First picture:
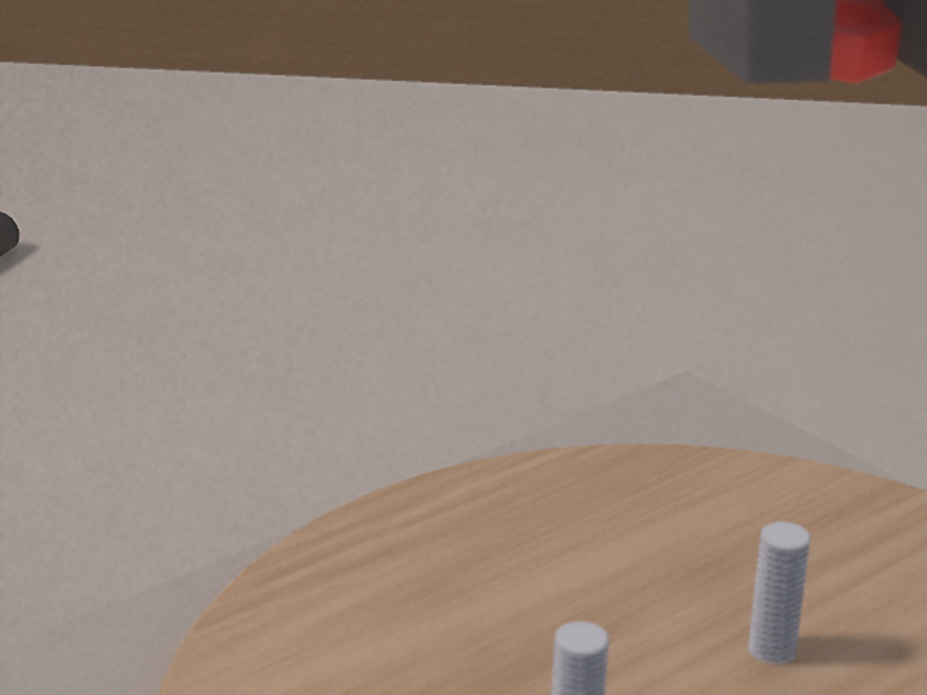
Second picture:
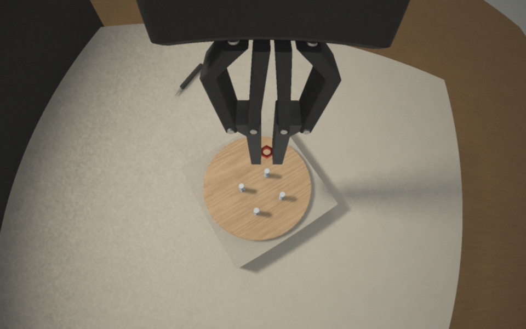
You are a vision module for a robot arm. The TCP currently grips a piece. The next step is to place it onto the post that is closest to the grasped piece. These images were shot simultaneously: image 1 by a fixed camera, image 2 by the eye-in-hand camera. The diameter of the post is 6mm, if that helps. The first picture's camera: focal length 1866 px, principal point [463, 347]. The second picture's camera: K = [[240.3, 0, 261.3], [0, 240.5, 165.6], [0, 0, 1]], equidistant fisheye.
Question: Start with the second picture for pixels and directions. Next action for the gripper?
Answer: Tilt the piece's top 6.9 degrees away from the viewer, pivoting on its lower end. Move the piece 1.4 mm to the right and 4.1 mm away from the viewer. Then guide it straight on.
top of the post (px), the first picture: [785, 534]
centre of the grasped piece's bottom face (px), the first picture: [840, 61]
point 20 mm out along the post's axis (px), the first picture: [803, 385]
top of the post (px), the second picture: [267, 170]
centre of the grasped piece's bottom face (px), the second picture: [266, 152]
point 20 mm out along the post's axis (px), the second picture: [267, 164]
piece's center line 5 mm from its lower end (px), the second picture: [266, 151]
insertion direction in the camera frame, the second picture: [0.00, 0.35, 0.94]
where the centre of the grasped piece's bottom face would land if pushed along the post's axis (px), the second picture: [265, 174]
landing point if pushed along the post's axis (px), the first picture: [781, 553]
